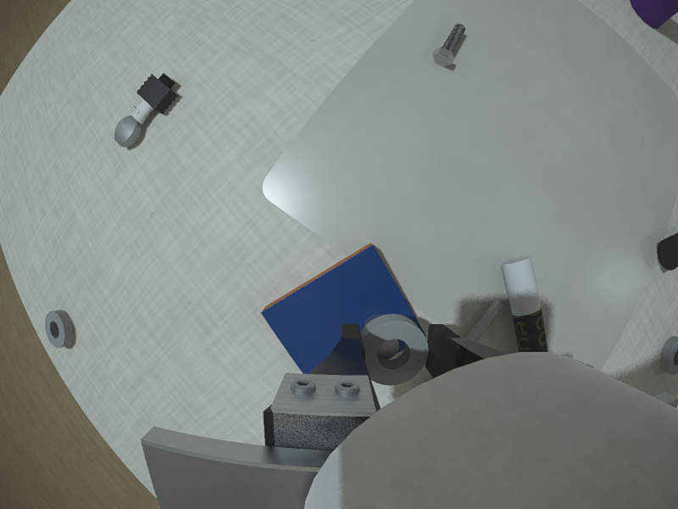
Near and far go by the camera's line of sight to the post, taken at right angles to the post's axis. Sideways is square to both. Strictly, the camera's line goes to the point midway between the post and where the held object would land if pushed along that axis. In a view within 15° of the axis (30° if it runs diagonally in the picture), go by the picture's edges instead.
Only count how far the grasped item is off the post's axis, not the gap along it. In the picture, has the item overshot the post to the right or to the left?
It has overshot to the right.

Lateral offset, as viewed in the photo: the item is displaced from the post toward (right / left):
Right
